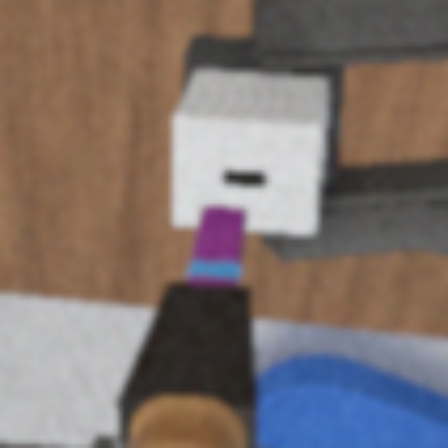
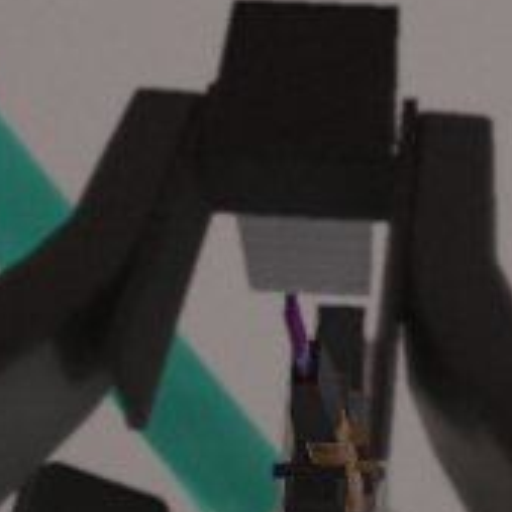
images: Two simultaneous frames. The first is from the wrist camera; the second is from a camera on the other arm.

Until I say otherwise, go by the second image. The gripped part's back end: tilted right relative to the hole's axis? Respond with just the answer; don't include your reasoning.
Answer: yes

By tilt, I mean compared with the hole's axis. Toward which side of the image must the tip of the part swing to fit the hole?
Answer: Right

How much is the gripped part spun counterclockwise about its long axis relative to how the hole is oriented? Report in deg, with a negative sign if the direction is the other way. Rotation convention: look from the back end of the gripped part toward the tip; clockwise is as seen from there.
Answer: 0

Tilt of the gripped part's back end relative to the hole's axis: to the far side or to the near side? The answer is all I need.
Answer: near side

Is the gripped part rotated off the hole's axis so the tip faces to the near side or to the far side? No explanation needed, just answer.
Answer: far side
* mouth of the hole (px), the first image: (244, 178)
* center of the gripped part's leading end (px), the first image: (224, 211)
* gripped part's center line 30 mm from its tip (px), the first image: (188, 432)
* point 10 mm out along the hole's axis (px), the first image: (232, 221)
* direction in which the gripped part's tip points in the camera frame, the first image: [0.00, -0.60, 0.80]
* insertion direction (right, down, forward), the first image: [0.03, -0.53, 0.85]
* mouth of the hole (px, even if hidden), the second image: (315, 233)
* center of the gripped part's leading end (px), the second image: (289, 304)
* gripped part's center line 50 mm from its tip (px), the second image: (335, 462)
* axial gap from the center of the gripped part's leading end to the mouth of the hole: 15.6 mm
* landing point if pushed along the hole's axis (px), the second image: (280, 231)
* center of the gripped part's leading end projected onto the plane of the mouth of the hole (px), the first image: (244, 145)
